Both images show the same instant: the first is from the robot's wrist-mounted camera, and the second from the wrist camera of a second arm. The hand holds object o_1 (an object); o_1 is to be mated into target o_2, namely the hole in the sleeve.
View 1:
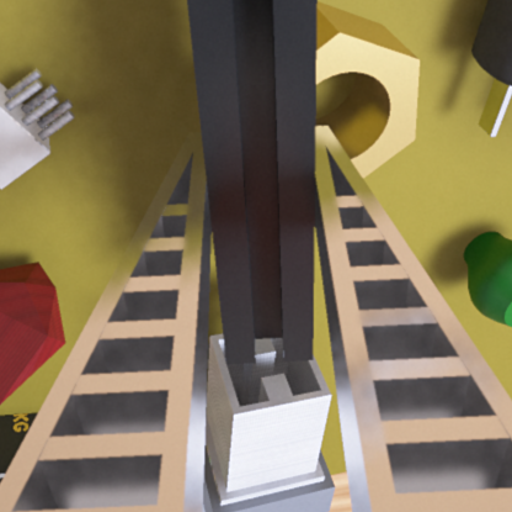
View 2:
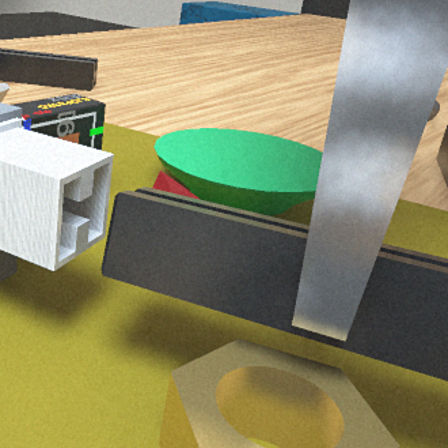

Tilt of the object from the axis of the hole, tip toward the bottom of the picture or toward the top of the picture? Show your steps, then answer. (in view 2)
Tip at [121, 227]
50 mm back along its center line: [331, 284]
If it were straight, that would be at [326, 298]
The difference has a component of 14.7 px toward the top of the picture
At about 4.67 px/mm, that's 14.7 / 4.67 = 3.1 mm
Its back end leans asin(3.1 / 50) = 4° that way, so its tip points toward the bottom of the picture
Final answer: Down
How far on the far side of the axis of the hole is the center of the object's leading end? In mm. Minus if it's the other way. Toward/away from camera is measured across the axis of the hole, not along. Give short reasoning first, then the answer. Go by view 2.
View 2: tip at [121, 227], hole at [84, 211]
View 1: tip at [268, 331], hole at [268, 364]
Let g be the gap along the axis, d the offset away from view 2's camera, and s the offset downward in view 2
s ≈ 1.1 mm
In view 2 it looks 10.0 mm out along the axis: 0.88 g + 0.47 d = 10.0
In view 1 it looks -1.1 mm across the axis (right is positive): -1.0 d + 0.09 s = -1.1
Solving: g = 10.7 mm, d = 1.2 mm
Final answer: +1.2
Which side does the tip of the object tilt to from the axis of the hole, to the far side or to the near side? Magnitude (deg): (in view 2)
6° to the near side
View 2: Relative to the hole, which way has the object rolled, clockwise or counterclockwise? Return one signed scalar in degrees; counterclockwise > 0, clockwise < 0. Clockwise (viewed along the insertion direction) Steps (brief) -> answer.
Across its tip, its midline runs from [114, 262] to [128, 193]
Matched to the hole, that would run from [117, 259] to [124, 194]
So it's rolled about 15° clockwise
Final answer: -15
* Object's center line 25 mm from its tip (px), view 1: [264, 257]
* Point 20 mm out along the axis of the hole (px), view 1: [275, 308]
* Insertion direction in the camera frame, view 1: [-0.08, 0.82, 0.56]
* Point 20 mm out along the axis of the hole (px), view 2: [154, 234]
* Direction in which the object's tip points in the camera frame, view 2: [-0.90, -0.24, 0.38]
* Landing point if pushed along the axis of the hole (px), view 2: [85, 215]
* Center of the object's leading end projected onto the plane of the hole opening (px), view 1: [264, 360]
